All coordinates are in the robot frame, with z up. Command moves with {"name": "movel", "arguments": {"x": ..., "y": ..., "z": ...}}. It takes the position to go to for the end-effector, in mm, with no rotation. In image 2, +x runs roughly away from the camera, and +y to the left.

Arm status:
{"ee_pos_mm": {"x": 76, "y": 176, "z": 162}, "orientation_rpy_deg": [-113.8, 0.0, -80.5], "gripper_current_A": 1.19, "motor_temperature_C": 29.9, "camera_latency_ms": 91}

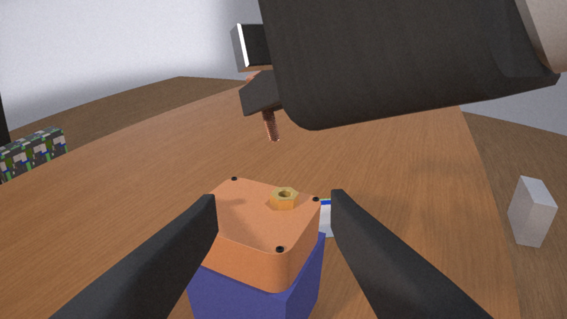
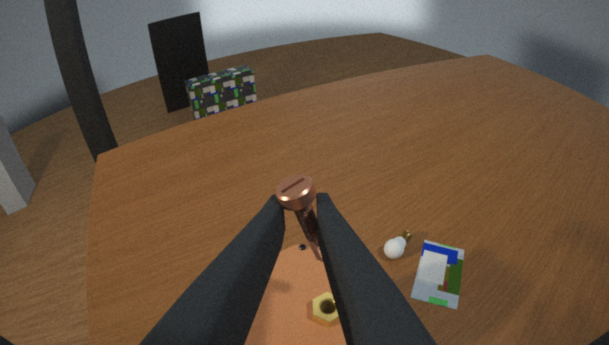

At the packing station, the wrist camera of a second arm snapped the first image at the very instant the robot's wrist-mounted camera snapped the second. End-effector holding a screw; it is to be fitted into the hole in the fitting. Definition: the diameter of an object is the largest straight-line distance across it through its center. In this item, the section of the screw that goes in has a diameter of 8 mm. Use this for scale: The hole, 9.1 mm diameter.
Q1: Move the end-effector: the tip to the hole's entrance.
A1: {"name": "movel", "arguments": {"x": 67, "y": 172, "z": 126}}
